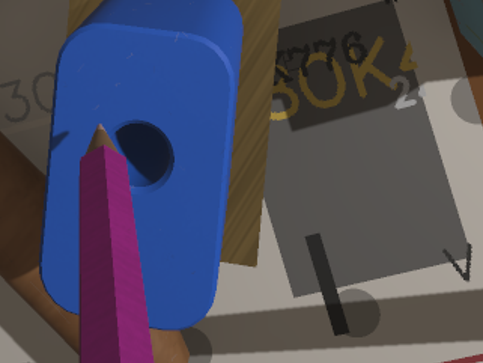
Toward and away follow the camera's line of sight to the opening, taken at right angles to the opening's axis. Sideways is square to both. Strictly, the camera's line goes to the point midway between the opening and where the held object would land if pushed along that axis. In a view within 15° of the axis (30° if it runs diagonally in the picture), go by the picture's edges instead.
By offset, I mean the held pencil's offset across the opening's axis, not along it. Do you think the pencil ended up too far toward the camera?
Yes
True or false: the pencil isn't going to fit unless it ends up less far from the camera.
False
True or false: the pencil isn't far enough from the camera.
True
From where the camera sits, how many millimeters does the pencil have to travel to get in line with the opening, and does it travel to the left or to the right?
8.3 mm, to the right
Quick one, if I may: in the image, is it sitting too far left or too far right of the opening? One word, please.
left
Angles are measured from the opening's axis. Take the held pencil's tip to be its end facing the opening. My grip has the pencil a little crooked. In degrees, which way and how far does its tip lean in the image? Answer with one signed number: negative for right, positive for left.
13°
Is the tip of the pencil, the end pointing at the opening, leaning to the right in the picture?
No
